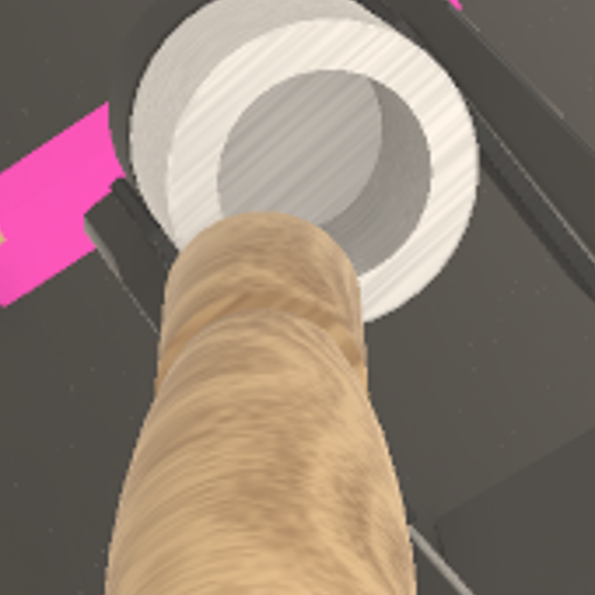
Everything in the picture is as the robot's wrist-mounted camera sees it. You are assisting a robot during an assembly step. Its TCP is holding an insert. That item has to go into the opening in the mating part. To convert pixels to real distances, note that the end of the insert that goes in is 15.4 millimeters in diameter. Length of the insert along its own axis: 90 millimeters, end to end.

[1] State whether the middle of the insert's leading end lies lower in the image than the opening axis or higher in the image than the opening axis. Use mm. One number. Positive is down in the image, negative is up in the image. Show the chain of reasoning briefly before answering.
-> Leading end at [262, 300], opening at [325, 177]
Gap along the axis ≈ 4.2 mm
Pushed straight in, it lands at [251, 286]
Its miss has a component of 103.9 px down in the image
Scale that way ≈ 12.16 px/mm
Offset = 103.9 / 12.16 = 8.5 mm
Answer: 8.5
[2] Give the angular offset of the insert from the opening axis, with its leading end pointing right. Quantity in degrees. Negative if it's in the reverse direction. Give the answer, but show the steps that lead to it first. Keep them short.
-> Leading end at [262, 300]
30 mm back along its center line: [261, 457]
If it were straight, that would be at [356, 419]
The difference has a component of 92.8 px left
At about 14.21 px/mm, that's 92.8 / 14.21 = 6.5 mm
Its back end leans asin(6.5 / 30) = 13° that way, so its leading end points right
Answer: 13
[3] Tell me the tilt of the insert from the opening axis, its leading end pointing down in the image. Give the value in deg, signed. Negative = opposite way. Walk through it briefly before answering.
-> Leading end at [262, 300]
30 mm back along its center line: [261, 457]
If it were straight, that would be at [356, 419]
The difference has a component of 34.2 px down in the image
At about 13.89 px/mm, that's 34.2 / 13.89 = 2.5 mm
Its back end leans asin(2.5 / 30) = 5° that way, so its leading end points up in the image
Answer: -5
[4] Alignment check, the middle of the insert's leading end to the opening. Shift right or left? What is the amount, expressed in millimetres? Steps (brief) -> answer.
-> Leading end at [262, 300], opening at [325, 177]
Gap along the axis ≈ 4.2 mm
Pushed straight in, it lands at [251, 286]
Its miss has a component of 74.4 px left
Scale that way ≈ 12.27 px/mm
Offset = 74.4 / 12.27 = 6.1 mm
Answer: right, 6.1 mm
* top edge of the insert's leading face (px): [262, 212]
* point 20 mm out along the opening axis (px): [389, 241]
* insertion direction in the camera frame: [-0.23, -0.20, 0.95]
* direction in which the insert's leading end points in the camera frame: [-0.01, -0.29, 0.96]
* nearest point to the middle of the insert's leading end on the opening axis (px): [338, 190]
